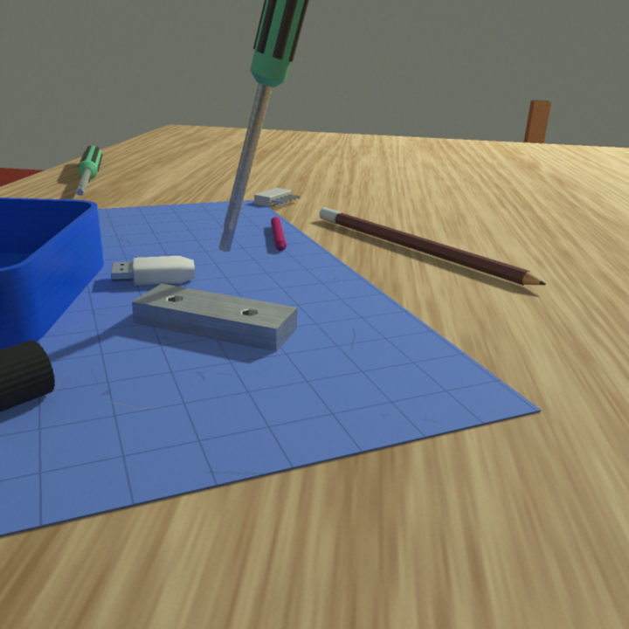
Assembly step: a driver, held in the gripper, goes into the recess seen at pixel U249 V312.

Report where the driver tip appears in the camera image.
[224, 249]
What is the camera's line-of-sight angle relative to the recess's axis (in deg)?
66.1
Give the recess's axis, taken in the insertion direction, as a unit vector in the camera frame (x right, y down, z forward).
[-0.04, 0.91, 0.40]
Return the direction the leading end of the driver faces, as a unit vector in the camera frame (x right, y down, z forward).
[-0.29, 0.85, 0.43]
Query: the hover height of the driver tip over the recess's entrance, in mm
10.7
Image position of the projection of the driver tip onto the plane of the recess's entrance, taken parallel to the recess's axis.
[224, 274]
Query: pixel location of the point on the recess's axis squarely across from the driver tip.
[249, 284]
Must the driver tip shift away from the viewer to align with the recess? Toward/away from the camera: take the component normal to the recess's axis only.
No
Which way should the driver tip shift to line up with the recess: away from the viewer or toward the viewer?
Toward
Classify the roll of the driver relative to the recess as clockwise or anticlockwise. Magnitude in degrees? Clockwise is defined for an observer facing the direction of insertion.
Unclear from this view: somewhere between 29.0 degrees clockwise and 8.0 degrees anticlockwise. A closer look or another angle would help.
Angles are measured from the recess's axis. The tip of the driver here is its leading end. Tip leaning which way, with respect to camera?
Away from the camera.
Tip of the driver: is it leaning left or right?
Left.
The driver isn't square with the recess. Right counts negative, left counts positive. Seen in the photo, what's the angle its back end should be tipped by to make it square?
14.2°
